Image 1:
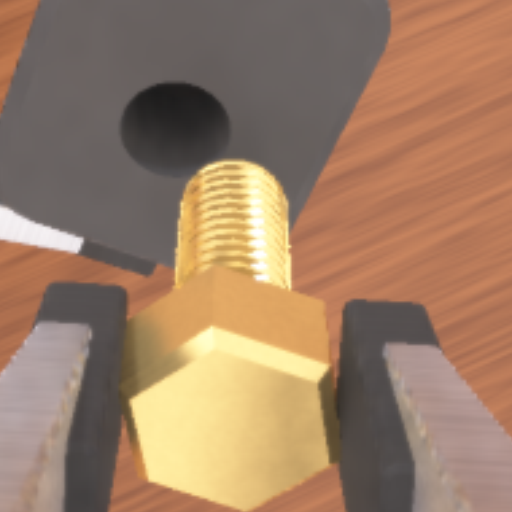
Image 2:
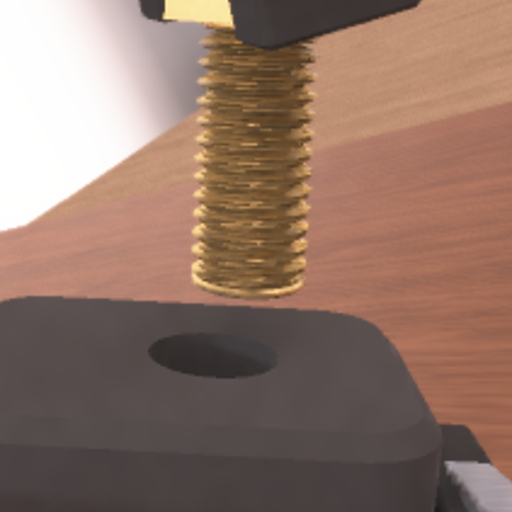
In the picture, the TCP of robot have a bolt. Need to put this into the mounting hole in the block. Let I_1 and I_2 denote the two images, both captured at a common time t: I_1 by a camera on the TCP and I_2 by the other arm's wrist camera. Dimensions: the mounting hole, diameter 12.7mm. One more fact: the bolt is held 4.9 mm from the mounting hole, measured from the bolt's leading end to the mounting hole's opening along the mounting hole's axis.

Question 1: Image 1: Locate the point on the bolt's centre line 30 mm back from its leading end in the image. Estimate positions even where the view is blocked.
(231, 377)
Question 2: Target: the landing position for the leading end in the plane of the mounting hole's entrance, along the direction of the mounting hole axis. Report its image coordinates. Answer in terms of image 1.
(233, 178)
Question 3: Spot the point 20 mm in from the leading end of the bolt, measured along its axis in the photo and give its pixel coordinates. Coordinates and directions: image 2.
(257, 89)
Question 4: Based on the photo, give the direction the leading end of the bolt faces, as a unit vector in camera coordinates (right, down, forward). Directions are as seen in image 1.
[0.07, -0.46, 0.88]
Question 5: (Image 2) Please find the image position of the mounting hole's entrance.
(213, 354)
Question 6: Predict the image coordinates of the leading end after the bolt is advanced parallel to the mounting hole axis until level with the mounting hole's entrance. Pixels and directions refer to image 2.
(244, 328)
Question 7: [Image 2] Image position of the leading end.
(247, 283)
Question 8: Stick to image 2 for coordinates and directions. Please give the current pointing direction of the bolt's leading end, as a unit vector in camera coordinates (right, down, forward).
[-0.02, 0.97, 0.26]
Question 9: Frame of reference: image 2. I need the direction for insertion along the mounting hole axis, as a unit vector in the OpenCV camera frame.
[-0.05, 0.97, 0.25]
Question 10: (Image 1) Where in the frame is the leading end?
(233, 202)
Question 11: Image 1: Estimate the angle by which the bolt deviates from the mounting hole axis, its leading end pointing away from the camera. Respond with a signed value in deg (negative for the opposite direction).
1
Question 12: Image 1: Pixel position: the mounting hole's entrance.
(175, 130)
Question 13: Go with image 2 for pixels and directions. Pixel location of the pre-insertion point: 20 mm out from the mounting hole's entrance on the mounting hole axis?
(227, 151)
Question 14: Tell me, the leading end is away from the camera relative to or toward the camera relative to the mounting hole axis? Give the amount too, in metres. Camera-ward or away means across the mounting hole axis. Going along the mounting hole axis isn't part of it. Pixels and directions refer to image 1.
away, 0.006 m
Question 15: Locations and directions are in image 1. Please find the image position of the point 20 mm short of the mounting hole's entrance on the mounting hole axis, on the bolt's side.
(166, 233)
